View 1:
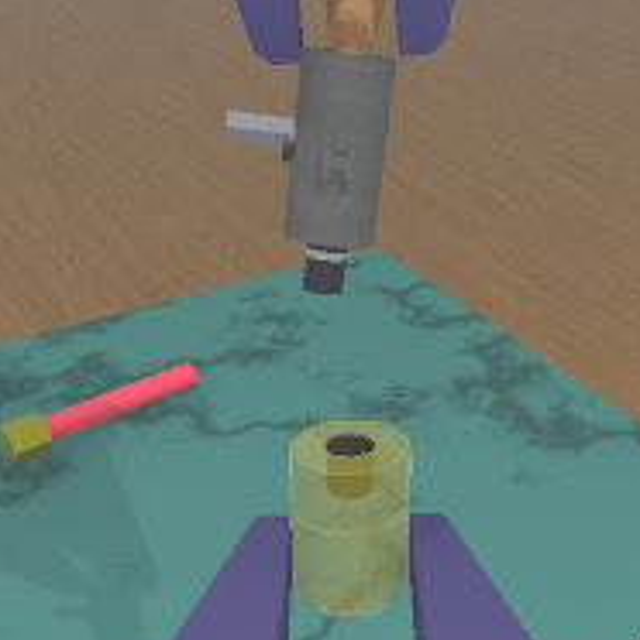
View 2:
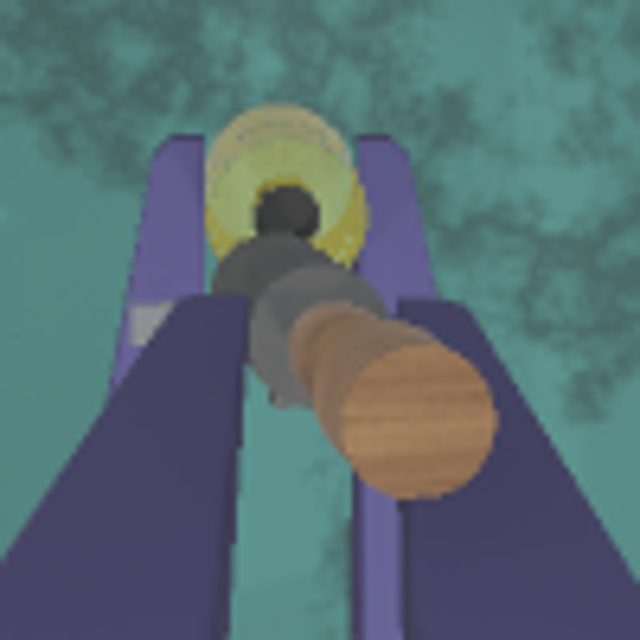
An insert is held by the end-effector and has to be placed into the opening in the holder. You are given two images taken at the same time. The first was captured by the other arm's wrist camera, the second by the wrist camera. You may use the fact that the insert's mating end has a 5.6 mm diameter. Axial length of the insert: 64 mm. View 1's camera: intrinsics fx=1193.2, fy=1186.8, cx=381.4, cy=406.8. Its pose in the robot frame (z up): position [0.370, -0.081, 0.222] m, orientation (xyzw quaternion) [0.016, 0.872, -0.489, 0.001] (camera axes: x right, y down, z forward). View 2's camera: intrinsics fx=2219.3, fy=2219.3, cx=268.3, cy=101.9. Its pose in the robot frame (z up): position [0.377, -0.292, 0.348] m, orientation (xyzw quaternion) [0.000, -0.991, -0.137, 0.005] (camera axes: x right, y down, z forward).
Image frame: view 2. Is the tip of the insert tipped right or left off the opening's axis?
Left
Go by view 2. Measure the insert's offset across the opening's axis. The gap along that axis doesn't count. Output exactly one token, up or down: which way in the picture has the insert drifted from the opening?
down
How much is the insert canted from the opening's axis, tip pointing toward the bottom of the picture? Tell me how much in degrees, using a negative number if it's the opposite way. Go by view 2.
+5
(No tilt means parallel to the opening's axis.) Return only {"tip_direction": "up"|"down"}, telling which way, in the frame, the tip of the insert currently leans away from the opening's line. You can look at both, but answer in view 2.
{"tip_direction": "down"}
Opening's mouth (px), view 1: (349, 444)
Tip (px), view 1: (322, 289)
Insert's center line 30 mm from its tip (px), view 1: (350, 48)
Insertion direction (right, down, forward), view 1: [0.00, 0.91, 0.41]
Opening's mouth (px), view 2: (286, 217)
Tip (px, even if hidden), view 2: (261, 285)
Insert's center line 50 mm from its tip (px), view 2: (373, 383)
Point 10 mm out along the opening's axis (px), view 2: (291, 238)
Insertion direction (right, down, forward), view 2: [-0.04, -0.15, 0.99]
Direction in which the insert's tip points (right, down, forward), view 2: [-0.16, -0.06, 0.99]
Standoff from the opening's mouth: 23.1 mm
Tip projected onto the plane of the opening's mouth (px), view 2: (254, 233)
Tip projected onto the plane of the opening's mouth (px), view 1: (325, 450)
